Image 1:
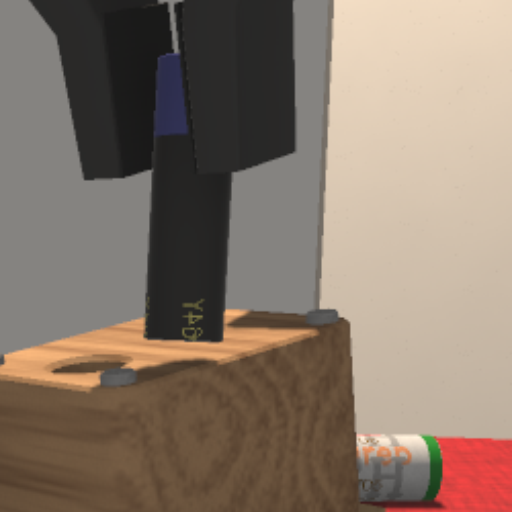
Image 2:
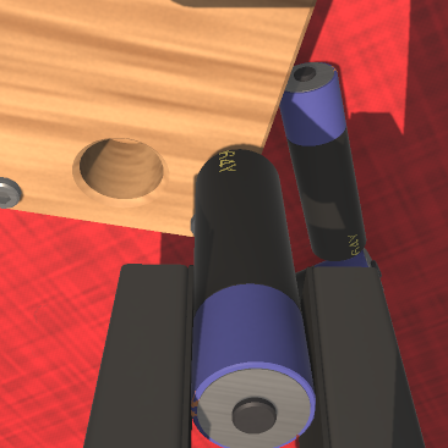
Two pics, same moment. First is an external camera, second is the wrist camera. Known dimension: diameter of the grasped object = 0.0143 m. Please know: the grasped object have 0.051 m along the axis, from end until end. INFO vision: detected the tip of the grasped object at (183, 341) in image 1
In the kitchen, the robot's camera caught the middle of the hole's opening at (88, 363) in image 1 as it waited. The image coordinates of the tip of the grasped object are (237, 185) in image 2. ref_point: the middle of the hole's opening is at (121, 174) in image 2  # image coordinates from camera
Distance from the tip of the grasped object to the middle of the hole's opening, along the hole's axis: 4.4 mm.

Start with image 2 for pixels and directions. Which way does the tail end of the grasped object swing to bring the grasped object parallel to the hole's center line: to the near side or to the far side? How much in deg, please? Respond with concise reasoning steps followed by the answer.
If it were straight, the grasped object would be seen about 44° from end-on
It's seen about 31° from end-on
Its tail end leans 44 - 31 = 13° to the near side, so its leading end points to the far side
=> Far side, 13 degrees

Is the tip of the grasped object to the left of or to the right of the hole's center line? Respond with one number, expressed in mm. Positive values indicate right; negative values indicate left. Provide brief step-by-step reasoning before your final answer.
Leading end at (237, 185), hole at (121, 174)
Gap along the axis ≈ 4.4 mm
Pushed straight in, it lands at (237, 167)
Its miss has a component of 115.9 px right
Scale that way ≈ 5.75 px/mm
Offset = 115.9 / 5.75 = 20.2 mm
=> 20.2

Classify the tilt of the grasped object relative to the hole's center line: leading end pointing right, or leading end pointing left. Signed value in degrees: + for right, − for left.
0

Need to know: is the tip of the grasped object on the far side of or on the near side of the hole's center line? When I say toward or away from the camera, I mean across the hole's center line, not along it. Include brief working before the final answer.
Image 2: leading end at (237, 185), hole at (121, 174)
Image 1: leading end at (183, 341), hole at (88, 363)
Let g be the gap along the axis, d the offset away from image 2's camera, and s the offset to the right in image 2
s ≈ 20.2 mm
In image 2 it looks -0.8 mm out along the axis: 0.69 g + 0.72 d - 0.08 s = -0.8
In image 1 it looks 2.2 mm out along the axis: 0.98 g - 0.15 d - 0.13 s = 2.2
Solving: g = 4.4 mm, d = -3.1 mm
=> Near side
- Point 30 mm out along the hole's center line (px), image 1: (71, 204)
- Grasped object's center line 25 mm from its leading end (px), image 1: (190, 201)
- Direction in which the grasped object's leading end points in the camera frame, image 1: [-0.04, 0.99, 0.09]
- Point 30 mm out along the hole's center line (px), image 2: (101, 315)
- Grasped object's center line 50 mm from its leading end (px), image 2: (253, 411)
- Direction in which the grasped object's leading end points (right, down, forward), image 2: [-0.03, -0.48, 0.88]
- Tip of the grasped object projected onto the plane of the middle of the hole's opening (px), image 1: (185, 365)

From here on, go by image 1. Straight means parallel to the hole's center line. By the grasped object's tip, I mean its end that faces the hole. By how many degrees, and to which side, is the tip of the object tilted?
8° to the left

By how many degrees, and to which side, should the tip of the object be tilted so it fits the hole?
8° to the right
